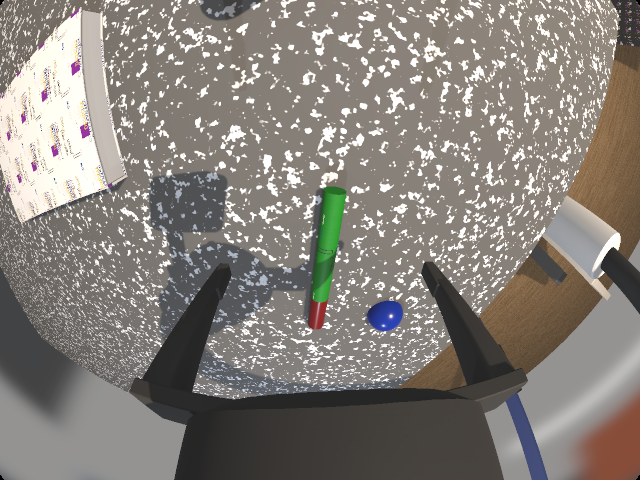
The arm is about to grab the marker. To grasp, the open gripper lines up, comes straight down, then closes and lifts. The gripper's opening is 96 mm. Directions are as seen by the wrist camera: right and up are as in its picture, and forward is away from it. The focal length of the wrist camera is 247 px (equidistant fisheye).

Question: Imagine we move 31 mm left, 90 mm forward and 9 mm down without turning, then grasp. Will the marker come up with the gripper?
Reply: Yes.

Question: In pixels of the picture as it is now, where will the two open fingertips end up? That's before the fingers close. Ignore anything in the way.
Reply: (233, 266) and (344, 266)

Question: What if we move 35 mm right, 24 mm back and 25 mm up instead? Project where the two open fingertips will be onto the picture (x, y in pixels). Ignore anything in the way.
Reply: (293, 212) and (504, 216)

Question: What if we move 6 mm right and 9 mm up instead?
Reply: (241, 251) and (433, 249)

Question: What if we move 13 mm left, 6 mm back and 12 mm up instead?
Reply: (202, 245) and (402, 244)

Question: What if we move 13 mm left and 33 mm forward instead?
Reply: (229, 262) and (381, 262)

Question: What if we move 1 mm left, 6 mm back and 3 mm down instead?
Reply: (224, 276) and (425, 274)

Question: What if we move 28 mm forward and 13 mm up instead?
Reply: (246, 242) and (404, 241)

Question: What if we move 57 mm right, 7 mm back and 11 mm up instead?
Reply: (349, 247) and (512, 245)
